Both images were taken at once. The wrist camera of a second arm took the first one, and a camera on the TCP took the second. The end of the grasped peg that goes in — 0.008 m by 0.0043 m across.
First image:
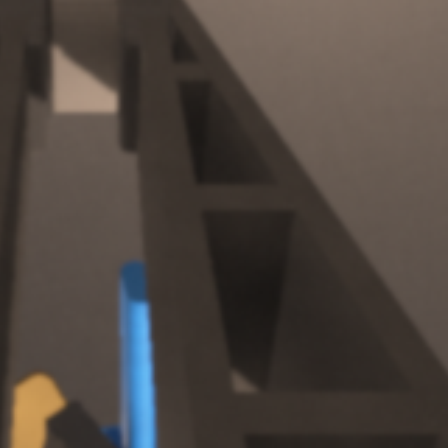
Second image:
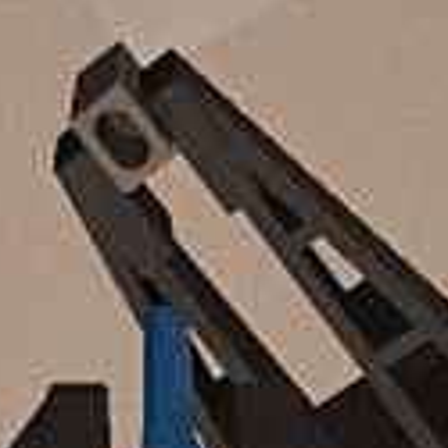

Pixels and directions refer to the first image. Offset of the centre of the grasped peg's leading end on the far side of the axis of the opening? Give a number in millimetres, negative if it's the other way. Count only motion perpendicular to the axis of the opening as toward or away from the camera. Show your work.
The first image: tip at [138, 281], opening at [84, 87]
The second image: tip at [167, 331], opening at [122, 139]
Let g be the gap along the axis, d the offset away from the first image's camera, and s the offset to the right in the first image
s ≈ 8.4 mm
In the first image it looks 27.6 mm out along the axis: 0.8 g - 0.59 d + 0.02 s = 27.6
In the second image it looks 6.2 mm across the axis (right is positive): -0.66 d - 0.75 s = 6.2
Solving: g = 20.3 mm, d = -18.9 mm
=> -18.9

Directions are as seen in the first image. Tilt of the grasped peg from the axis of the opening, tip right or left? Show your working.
Tip at [138, 281]
30 mm back along its center line: [137, 412]
If it were straight, that would be at [132, 411]
The difference has a component of 5.9 px right
At about 6.27 px/mm, that's 5.9 / 6.27 = 0.9 mm
Its tail end leans asin(0.9 / 30) = 2° that way, so its tip points left
=> left

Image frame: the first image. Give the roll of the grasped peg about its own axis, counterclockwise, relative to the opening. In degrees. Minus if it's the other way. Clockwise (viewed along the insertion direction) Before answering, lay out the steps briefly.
Across its tip, its midline runs from [123, 284] to [152, 279]
Matched to the opening, that would run from [122, 282] to [153, 281]
So it's rolled about 10° clockwise
=> -10

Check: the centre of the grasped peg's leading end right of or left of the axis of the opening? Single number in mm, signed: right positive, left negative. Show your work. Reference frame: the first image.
Tip at [138, 281], opening at [84, 87]
Gap along the axis ≈ 20.0 mm
Pushed straight in, it lands at [142, 175]
Its miss has a component of 60.5 px right
Scale that way ≈ 7.18 px/mm
Offset = 60.5 / 7.18 = 8.4 mm
=> 8.4

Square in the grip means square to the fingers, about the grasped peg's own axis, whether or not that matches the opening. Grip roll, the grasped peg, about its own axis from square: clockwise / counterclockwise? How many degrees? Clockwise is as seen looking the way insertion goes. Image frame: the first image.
counterclockwise, 27 deg
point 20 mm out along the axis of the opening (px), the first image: [84, 187]
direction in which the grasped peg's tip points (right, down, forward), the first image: [-0.03, -0.84, -0.54]
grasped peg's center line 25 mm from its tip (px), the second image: [169, 425]
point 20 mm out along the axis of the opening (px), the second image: [121, 182]
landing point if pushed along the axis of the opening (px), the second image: [163, 276]

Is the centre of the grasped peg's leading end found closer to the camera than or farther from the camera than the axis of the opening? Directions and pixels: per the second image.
farther
